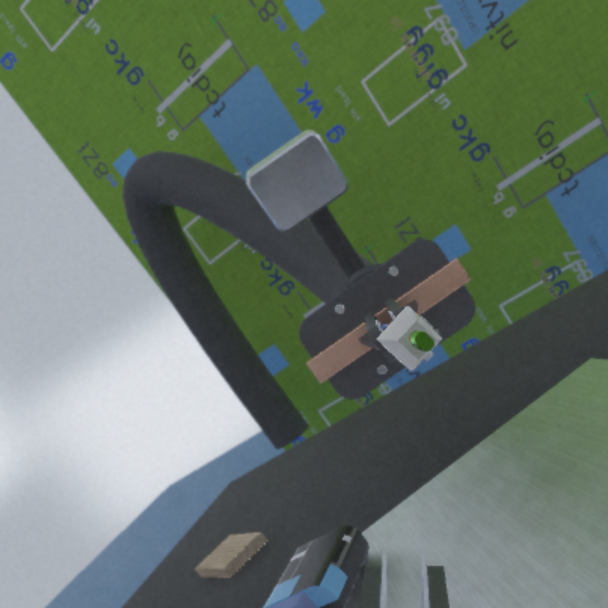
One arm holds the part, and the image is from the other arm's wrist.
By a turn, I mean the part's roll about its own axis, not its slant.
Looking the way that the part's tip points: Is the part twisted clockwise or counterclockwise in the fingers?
clockwise
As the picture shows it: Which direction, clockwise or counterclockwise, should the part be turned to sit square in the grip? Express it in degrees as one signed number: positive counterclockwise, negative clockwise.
-12
